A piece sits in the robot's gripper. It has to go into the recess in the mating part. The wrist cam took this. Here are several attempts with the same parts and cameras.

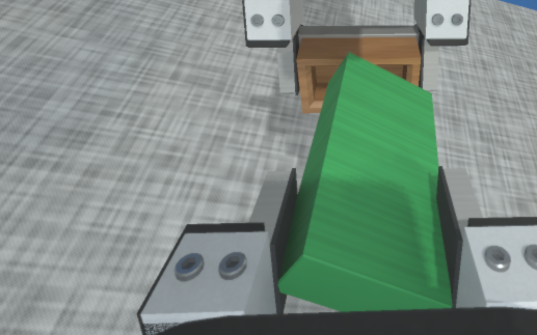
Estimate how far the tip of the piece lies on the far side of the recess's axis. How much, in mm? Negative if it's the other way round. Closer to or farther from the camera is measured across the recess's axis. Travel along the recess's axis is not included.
-2.7
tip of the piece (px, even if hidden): (380, 87)
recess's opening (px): (359, 86)

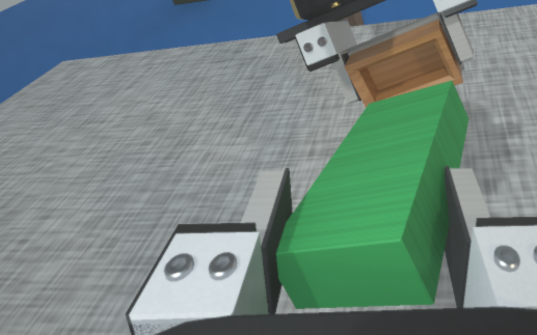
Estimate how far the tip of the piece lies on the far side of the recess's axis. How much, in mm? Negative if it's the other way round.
2.7
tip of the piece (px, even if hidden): (417, 110)
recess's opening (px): (403, 74)

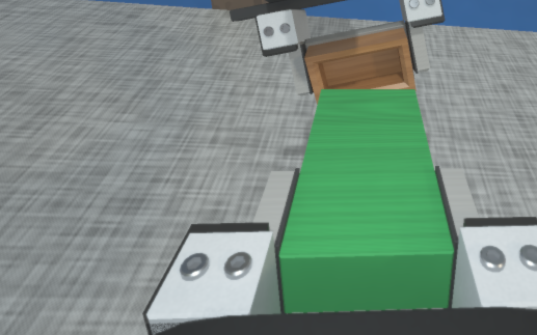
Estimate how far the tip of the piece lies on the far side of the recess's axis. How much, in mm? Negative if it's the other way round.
1.8
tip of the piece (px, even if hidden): (368, 107)
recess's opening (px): (361, 75)

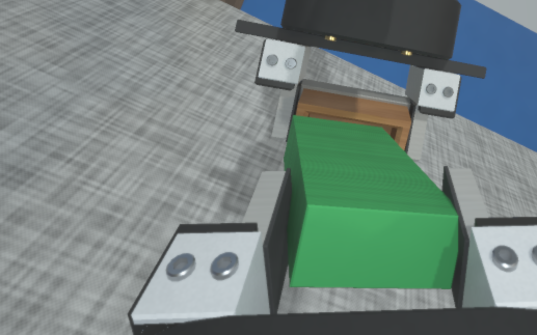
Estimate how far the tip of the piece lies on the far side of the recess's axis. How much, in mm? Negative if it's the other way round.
-3.3
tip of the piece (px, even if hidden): (334, 141)
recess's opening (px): (349, 142)

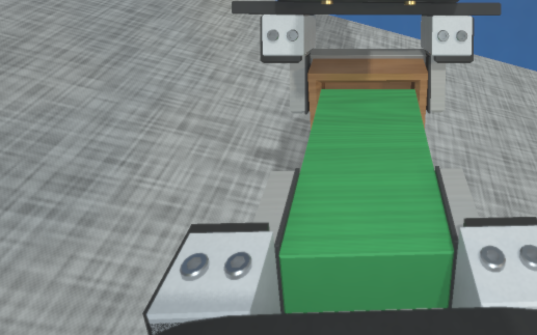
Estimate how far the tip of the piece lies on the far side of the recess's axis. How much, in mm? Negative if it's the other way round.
0.0
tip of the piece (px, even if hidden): (368, 107)
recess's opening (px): (368, 104)

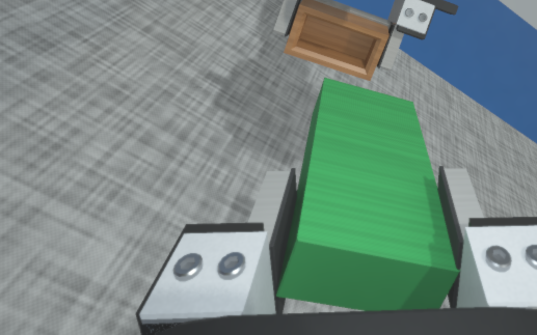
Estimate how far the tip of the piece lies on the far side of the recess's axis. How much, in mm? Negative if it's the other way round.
6.3
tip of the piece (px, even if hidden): (363, 107)
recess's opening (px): (336, 44)

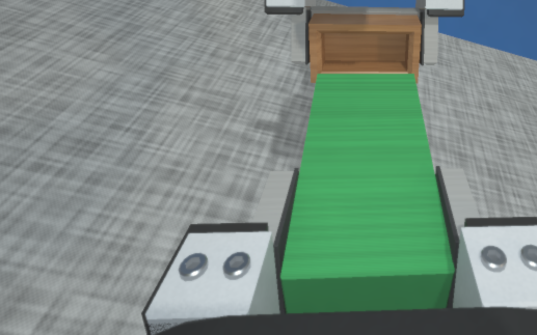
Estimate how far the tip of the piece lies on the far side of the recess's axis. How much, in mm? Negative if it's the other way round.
7.6
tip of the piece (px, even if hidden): (365, 90)
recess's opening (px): (365, 54)

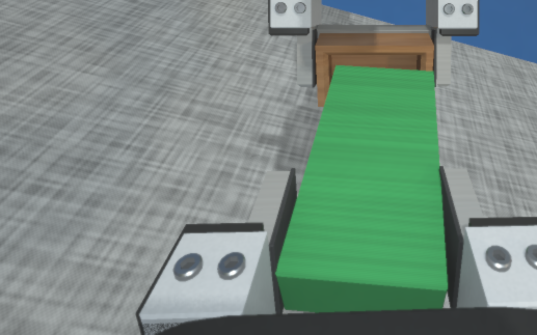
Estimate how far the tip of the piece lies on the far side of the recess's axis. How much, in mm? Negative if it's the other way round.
-1.1
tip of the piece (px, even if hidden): (384, 84)
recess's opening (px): (374, 77)
